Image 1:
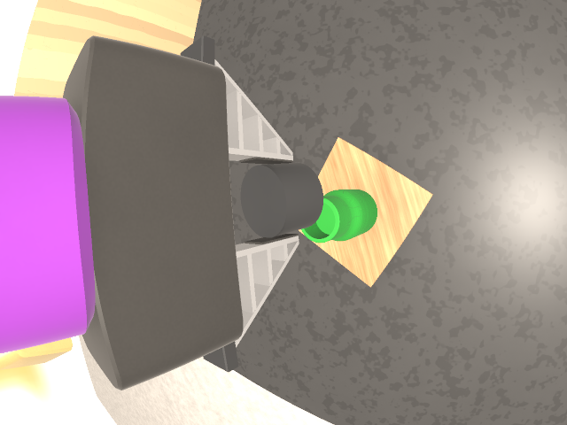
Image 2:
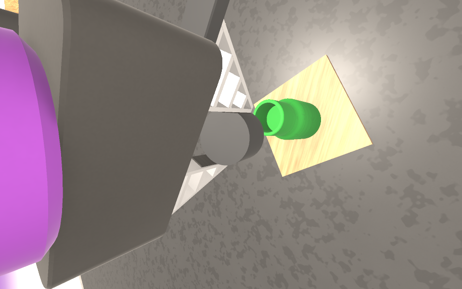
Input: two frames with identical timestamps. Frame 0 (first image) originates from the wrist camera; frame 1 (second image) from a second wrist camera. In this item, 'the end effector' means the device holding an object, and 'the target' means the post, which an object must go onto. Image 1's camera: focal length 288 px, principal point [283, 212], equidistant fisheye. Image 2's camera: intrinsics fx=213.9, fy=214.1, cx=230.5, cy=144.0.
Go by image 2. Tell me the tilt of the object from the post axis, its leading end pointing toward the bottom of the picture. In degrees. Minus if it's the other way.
-2
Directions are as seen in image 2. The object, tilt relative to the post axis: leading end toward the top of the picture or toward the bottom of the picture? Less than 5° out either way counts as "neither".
neither
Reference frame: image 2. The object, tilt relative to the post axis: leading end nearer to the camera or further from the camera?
Further
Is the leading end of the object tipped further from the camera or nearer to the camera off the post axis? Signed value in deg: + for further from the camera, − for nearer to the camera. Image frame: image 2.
14
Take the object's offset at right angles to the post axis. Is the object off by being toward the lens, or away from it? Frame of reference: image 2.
Away from the lens, 7.0 mm.
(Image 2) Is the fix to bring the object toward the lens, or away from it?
Toward the lens, 7.0 mm.
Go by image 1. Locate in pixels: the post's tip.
[317, 220]
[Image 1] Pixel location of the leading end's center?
[298, 195]
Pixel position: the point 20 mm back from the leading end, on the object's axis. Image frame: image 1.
[266, 201]
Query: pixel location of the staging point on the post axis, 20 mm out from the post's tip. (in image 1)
[298, 224]
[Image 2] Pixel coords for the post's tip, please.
[267, 117]
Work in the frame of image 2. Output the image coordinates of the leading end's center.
[240, 134]
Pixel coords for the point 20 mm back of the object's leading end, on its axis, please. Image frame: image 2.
[225, 137]
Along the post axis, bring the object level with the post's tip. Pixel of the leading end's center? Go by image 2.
[257, 134]
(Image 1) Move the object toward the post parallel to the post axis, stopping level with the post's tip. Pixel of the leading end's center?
[317, 194]
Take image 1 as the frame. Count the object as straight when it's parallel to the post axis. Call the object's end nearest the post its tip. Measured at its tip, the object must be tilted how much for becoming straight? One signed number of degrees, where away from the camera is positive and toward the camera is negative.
+13°
